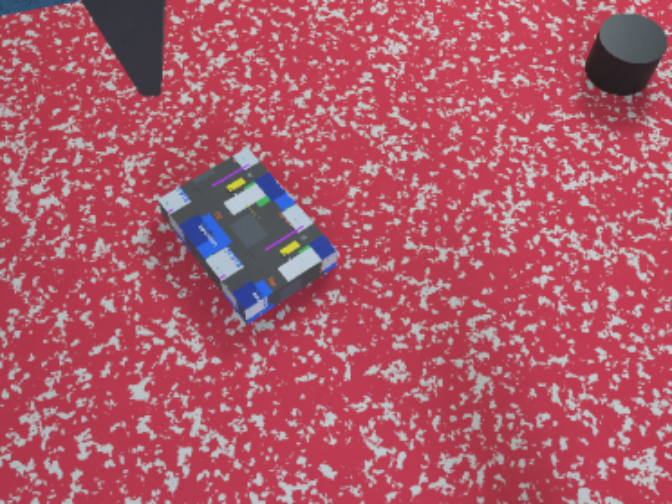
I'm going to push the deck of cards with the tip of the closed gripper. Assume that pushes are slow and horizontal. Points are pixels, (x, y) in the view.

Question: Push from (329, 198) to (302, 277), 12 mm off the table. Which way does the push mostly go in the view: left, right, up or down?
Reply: down

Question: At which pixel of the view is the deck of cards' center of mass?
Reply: (247, 232)

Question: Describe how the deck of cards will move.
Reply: It slides, and turns clockwise by about 25° (seen from above).
